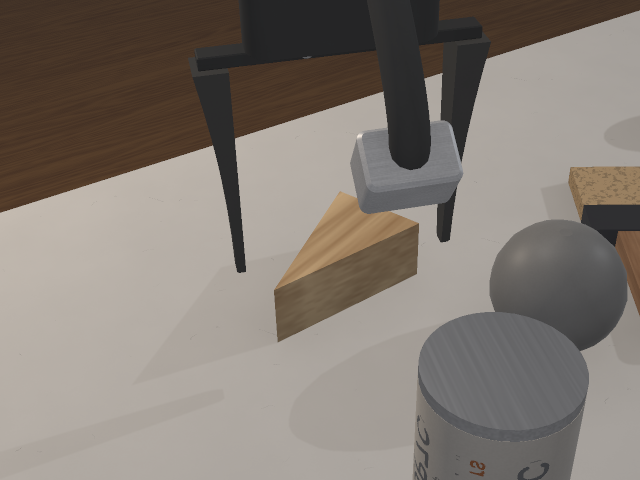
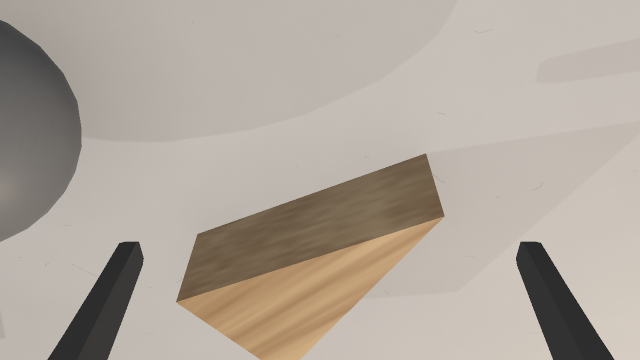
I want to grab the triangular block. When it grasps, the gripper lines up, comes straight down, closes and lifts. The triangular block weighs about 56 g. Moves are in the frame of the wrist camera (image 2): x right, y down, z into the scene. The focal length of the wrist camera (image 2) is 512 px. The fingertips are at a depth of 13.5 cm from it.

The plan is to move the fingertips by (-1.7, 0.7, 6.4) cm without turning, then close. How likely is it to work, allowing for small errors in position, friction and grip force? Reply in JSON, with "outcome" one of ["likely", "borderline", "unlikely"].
{"outcome": "likely"}
